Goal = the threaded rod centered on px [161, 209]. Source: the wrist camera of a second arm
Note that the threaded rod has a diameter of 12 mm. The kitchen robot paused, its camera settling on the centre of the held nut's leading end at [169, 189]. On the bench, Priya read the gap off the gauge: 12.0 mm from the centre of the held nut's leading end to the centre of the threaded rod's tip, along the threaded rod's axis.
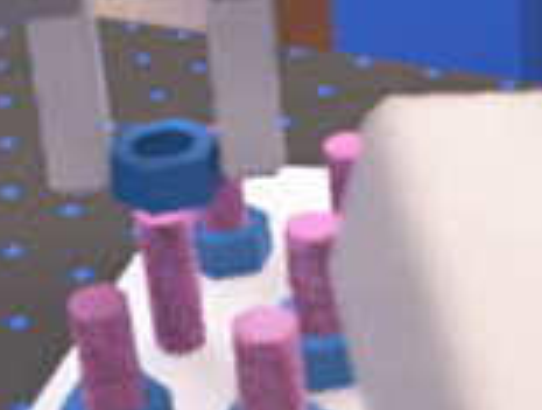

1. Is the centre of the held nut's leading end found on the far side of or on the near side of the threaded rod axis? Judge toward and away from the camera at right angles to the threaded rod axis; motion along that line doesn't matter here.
near side
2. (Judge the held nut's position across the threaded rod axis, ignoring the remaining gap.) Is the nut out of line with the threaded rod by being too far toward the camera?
Yes
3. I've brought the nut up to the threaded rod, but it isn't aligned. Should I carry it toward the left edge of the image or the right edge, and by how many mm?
The left edge, 2.1 mm
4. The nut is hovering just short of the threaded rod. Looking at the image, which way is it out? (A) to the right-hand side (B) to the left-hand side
A
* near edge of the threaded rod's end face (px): [163, 223]
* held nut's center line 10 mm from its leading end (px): [163, 143]
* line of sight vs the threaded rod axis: 61°
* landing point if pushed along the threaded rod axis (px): [177, 243]
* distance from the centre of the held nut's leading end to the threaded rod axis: 14.4 mm
